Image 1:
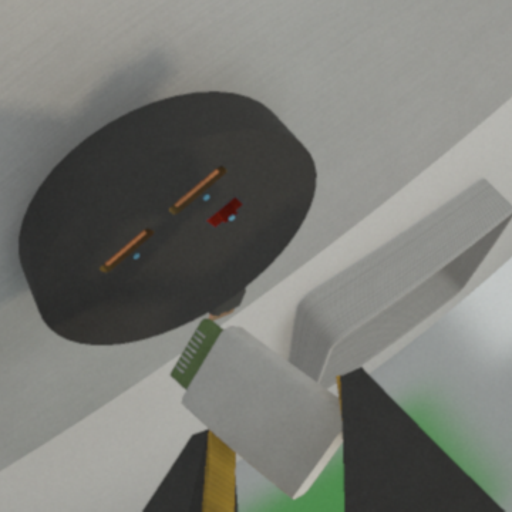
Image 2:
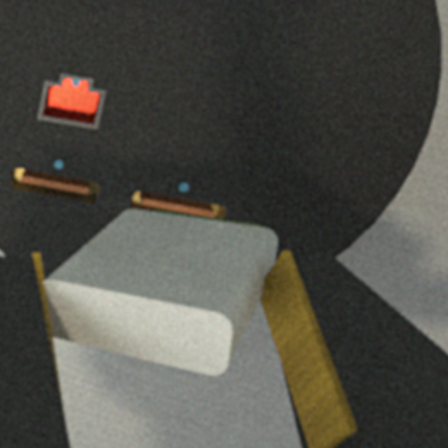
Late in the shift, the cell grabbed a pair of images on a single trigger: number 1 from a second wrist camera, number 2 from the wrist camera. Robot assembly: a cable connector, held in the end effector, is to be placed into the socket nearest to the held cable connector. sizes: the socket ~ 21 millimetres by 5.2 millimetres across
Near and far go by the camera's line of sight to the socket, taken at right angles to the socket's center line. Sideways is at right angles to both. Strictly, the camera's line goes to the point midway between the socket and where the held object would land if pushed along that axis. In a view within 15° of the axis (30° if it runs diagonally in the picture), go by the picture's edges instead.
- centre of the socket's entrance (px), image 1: (126, 250)
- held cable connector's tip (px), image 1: (189, 347)
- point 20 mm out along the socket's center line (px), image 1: (155, 302)
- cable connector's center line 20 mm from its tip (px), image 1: (239, 389)
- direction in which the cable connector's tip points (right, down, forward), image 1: [-0.73, -0.39, 0.57]
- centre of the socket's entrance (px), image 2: (177, 208)
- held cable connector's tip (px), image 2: (204, 228)
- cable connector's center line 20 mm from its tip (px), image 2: (179, 260)
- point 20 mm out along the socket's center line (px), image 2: (187, 233)
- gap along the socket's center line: 35.3 mm
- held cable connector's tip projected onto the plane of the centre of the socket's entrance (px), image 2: (184, 185)
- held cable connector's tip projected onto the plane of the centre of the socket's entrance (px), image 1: (136, 256)

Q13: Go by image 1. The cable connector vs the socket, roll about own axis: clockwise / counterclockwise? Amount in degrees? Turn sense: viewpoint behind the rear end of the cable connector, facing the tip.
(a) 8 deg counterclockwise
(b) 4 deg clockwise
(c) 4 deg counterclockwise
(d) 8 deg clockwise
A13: a

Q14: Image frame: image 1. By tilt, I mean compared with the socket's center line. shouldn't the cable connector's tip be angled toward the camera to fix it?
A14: yes

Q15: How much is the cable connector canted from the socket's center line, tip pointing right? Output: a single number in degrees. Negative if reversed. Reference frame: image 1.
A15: -15

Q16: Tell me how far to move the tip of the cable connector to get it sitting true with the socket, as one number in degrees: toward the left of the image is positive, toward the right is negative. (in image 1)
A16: -15°

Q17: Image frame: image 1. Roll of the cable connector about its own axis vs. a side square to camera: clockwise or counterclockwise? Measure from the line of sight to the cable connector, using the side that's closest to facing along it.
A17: counterclockwise

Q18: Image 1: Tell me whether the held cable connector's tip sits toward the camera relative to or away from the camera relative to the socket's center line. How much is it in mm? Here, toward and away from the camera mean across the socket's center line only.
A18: 5.4 mm away

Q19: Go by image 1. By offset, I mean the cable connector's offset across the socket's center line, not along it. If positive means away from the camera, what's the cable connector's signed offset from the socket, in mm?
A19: +5.4 mm

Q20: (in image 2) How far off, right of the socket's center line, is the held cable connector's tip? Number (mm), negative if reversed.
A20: +3.4

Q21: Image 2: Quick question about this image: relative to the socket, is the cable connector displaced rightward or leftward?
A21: It's displaced rightward.
